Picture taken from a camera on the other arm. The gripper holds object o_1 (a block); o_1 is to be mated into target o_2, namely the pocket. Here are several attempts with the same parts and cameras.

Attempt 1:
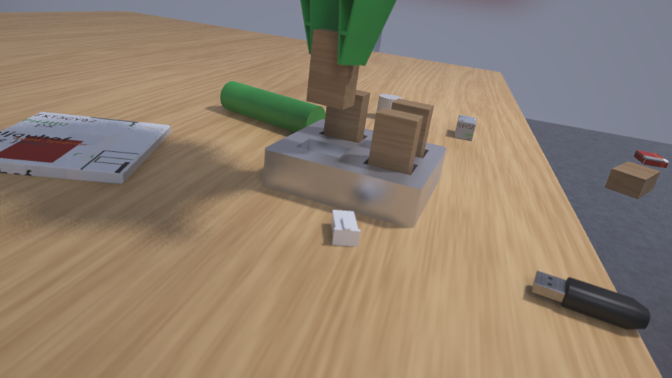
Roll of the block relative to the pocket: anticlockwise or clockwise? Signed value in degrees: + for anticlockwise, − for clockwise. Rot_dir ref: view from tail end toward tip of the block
-4

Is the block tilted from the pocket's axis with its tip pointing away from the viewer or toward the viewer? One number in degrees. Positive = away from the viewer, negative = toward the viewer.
0

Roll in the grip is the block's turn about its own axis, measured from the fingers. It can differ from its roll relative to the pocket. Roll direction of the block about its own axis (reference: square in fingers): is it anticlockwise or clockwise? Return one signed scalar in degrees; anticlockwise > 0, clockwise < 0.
30

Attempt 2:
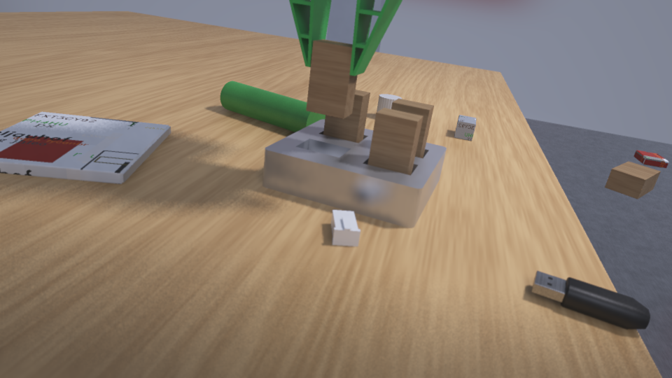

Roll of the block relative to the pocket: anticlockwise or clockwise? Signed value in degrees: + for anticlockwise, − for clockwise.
2

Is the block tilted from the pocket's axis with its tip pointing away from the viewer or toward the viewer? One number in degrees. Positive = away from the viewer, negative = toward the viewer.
0

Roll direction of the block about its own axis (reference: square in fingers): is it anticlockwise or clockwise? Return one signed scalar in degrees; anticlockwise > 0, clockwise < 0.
2

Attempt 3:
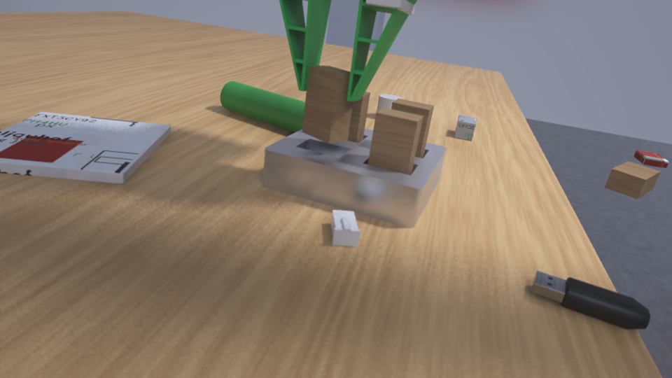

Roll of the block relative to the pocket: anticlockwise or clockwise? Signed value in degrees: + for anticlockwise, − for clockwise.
-23

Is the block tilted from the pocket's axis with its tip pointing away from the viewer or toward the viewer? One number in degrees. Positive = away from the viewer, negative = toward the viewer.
0

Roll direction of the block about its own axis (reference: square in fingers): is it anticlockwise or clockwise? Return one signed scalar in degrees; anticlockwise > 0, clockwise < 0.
-23

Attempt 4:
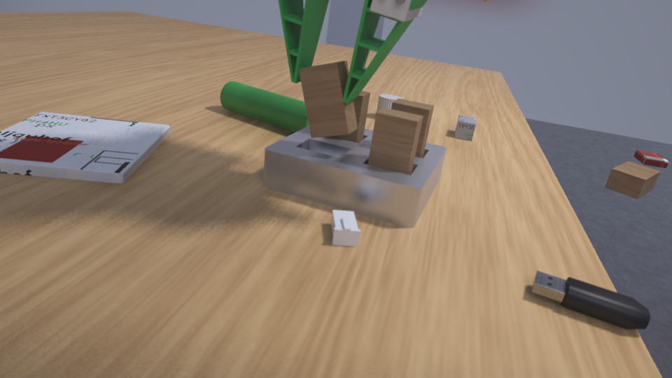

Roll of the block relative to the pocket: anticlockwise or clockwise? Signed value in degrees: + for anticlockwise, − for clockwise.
0

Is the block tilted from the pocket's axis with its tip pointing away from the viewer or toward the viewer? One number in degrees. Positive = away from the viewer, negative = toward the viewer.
-7

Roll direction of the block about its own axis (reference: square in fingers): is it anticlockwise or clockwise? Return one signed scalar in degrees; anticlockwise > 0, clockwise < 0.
-1

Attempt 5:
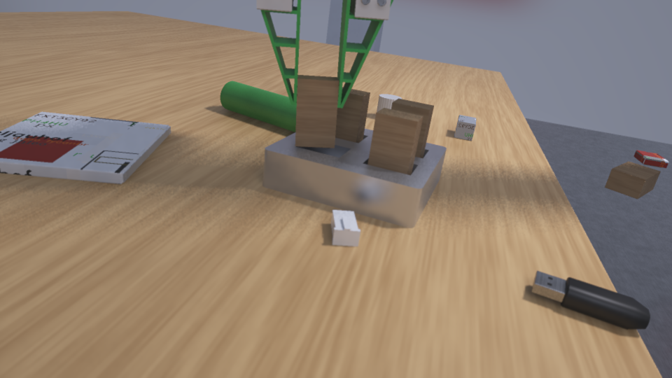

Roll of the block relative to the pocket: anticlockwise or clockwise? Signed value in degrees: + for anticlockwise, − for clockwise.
25

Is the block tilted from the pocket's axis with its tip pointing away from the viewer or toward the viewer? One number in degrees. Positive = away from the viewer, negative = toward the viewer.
-2

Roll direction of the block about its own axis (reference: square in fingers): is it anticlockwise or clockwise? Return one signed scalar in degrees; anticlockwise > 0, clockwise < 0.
0

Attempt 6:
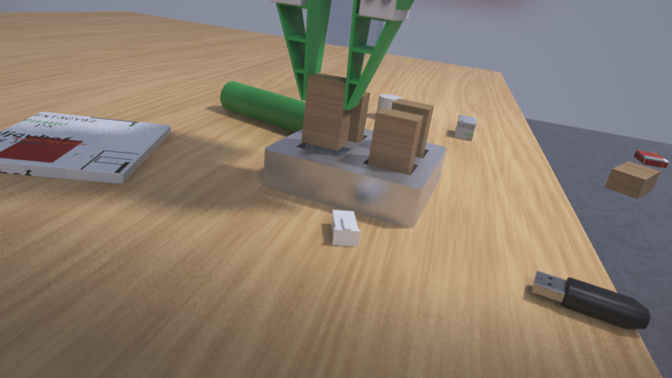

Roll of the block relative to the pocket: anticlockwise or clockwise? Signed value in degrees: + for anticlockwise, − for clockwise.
0

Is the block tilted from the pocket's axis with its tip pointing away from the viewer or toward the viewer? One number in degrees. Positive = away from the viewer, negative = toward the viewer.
0

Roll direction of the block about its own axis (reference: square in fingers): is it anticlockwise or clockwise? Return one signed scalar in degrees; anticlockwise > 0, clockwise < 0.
0

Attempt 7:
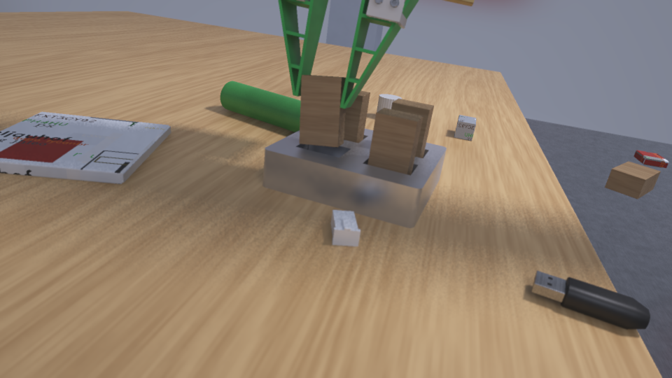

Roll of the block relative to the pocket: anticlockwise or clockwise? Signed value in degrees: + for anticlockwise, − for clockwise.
7

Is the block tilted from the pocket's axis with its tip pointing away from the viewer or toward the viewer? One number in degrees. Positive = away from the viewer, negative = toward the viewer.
-9

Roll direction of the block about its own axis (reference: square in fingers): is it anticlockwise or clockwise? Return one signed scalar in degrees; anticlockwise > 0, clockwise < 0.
-1

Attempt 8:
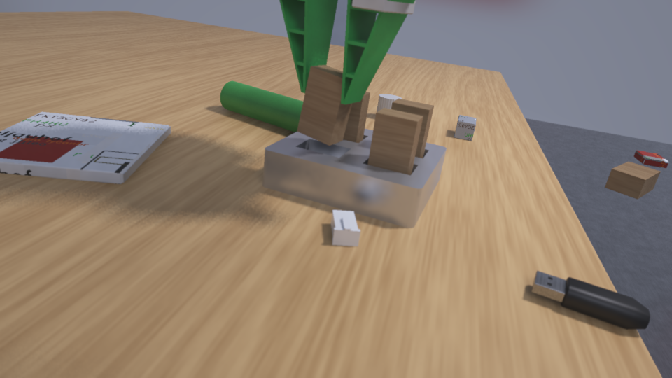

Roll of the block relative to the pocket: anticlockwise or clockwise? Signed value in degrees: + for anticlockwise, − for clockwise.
-9

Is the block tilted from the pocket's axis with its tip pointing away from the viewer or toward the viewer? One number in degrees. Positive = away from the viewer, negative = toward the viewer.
2

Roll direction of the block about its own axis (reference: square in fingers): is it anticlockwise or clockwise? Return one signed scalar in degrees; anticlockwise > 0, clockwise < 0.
4
